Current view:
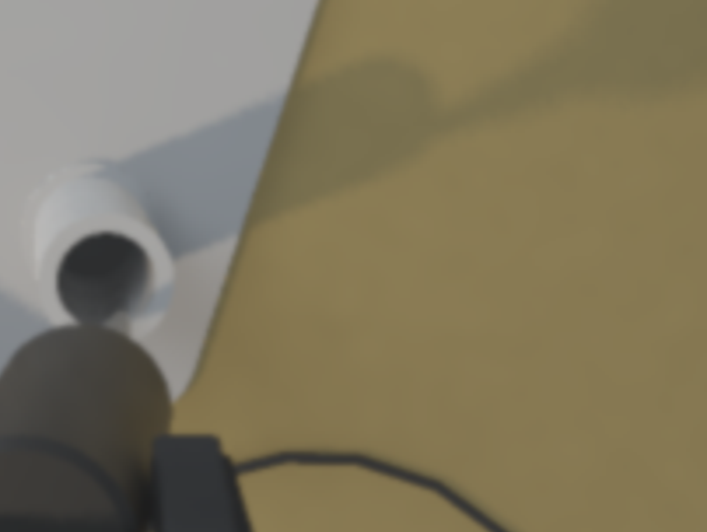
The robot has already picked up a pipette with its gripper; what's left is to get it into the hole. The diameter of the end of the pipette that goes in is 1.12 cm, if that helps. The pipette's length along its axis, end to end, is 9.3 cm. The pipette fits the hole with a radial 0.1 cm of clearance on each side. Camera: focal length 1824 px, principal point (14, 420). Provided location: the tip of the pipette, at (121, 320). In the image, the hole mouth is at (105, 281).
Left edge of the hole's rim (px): (55, 281)
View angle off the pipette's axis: 12.5°
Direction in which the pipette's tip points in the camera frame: [0.14, -0.25, 0.96]
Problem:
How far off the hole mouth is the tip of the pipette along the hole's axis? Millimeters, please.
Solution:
Can't tell exactly from nearly end-on: probably 0 to 13 mm. A side view would settle it.
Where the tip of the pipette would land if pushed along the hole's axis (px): (120, 317)
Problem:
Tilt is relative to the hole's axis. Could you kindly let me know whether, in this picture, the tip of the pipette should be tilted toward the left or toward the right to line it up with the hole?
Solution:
The tip should be tilted toward the left.
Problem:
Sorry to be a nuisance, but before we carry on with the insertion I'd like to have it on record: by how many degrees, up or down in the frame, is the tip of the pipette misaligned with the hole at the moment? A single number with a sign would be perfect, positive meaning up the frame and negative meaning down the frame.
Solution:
+1.6°
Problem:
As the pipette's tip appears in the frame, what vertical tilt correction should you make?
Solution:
Tip tilted down
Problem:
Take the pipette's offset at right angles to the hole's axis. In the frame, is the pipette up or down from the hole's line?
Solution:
It's down from the line in the frame.
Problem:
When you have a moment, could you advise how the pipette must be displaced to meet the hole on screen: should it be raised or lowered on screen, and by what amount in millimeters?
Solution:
Raised, 4.7 mm
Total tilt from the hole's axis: 8.4°
